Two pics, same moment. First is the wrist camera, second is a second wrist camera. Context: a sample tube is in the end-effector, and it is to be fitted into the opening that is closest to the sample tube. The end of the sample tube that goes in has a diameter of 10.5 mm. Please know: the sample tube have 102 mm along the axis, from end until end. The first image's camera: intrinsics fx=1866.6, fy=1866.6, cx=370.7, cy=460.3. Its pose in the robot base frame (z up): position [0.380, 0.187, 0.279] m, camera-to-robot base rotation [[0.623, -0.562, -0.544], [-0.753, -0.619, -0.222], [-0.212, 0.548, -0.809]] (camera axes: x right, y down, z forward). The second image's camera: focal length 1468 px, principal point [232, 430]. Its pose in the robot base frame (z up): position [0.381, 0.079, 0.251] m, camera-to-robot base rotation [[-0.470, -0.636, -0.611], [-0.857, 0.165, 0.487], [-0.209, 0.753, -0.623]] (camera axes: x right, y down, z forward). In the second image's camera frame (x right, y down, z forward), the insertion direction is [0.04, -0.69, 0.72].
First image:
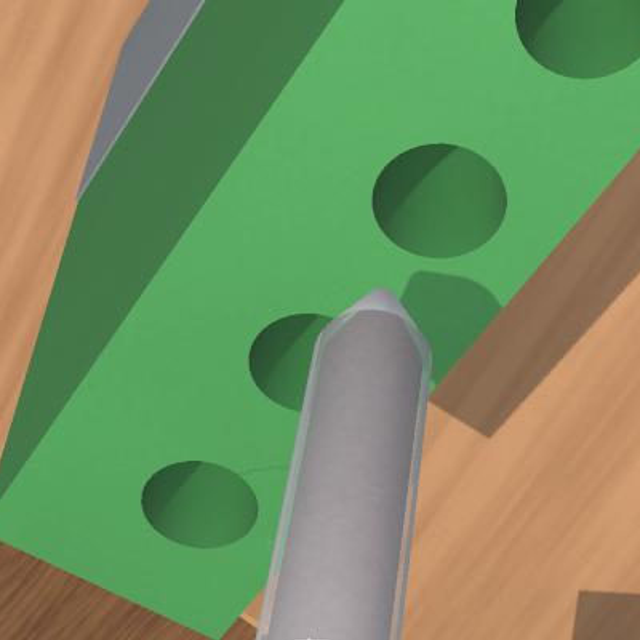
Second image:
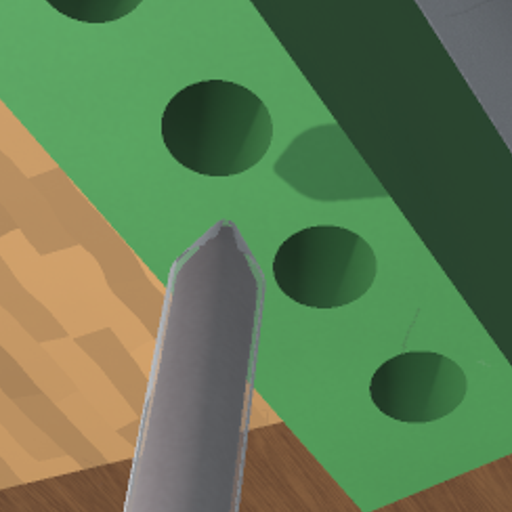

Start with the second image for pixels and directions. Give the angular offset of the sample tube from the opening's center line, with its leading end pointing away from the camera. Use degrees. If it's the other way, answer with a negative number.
-2
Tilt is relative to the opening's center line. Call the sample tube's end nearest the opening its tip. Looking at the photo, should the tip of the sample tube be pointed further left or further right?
It should be pointed further left.
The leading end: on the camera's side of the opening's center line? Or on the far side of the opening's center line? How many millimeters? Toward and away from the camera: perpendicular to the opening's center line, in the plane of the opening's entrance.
Far side, 6.0 mm
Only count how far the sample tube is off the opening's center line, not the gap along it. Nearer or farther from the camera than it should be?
farther
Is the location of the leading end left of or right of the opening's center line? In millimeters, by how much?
Right, 2.0 mm
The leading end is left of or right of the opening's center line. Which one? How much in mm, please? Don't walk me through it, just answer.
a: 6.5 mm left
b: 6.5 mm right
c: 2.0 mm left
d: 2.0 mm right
d
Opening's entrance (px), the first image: [439, 202]
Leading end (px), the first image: [382, 299]
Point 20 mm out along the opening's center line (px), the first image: [435, 326]
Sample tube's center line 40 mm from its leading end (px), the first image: [335, 592]
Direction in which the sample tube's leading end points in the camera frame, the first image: [0.09, -0.62, 0.78]
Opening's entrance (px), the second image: [216, 129]
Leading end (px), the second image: [225, 228]
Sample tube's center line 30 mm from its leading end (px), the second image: [196, 416]
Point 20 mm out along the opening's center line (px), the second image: [206, 232]
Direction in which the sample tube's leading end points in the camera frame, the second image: [0.09, -0.71, 0.70]
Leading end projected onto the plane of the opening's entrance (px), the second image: [229, 174]
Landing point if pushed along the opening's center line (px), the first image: [386, 234]
